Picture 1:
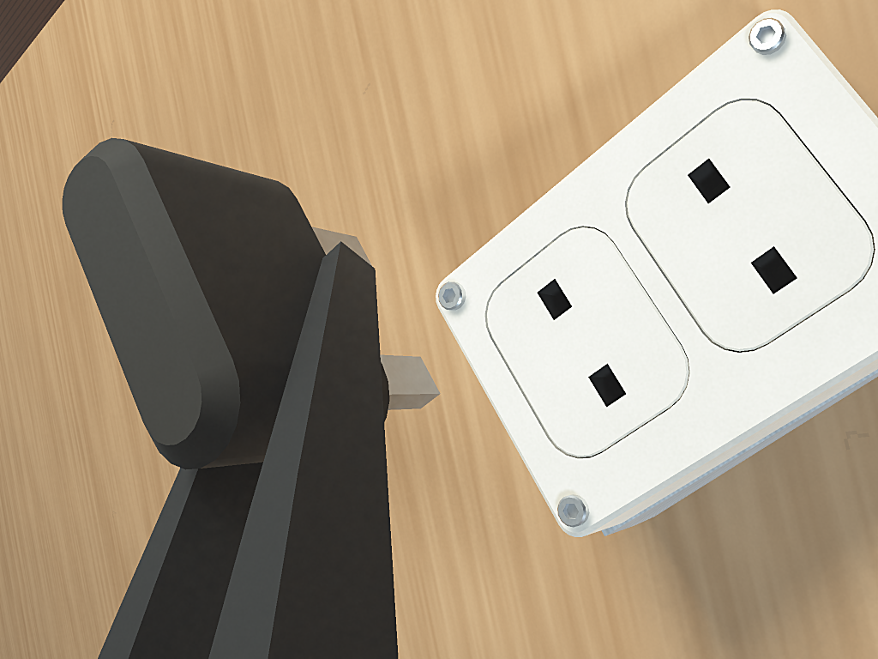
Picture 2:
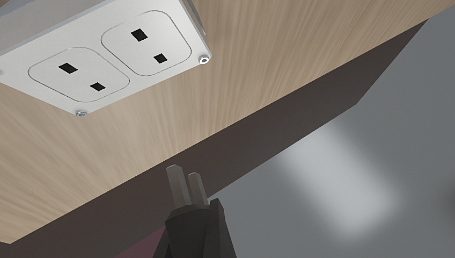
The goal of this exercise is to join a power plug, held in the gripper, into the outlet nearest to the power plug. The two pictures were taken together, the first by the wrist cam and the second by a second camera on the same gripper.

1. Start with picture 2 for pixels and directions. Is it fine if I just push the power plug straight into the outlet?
Yes. It's lined up and straight, so guide it straight in.
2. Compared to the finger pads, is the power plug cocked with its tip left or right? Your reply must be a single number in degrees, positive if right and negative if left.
0
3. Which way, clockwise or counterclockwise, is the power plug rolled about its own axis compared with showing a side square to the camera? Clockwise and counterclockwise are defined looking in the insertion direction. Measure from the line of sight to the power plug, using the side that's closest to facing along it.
Counterclockwise
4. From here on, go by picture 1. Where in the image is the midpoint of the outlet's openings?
(580, 341)
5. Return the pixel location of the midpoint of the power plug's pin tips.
(389, 320)
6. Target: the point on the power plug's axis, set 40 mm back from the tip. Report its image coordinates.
(175, 298)
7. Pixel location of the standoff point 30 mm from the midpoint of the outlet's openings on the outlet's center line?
(512, 334)
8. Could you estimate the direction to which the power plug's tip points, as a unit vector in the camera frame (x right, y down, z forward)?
[0.55, 0.05, 0.83]
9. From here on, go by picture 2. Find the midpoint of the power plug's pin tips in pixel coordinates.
(184, 170)
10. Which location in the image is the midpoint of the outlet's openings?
(150, 47)
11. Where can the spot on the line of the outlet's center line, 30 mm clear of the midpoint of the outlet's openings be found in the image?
(164, 96)
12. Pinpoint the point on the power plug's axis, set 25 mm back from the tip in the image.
(200, 229)
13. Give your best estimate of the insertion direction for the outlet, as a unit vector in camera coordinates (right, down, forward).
[-0.32, -0.88, 0.36]
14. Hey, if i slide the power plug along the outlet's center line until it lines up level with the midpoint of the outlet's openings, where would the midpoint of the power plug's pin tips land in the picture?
(150, 48)
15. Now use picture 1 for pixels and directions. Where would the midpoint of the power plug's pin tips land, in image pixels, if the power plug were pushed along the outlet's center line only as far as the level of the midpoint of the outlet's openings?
(579, 339)
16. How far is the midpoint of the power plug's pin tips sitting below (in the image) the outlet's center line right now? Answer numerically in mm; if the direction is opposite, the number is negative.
0
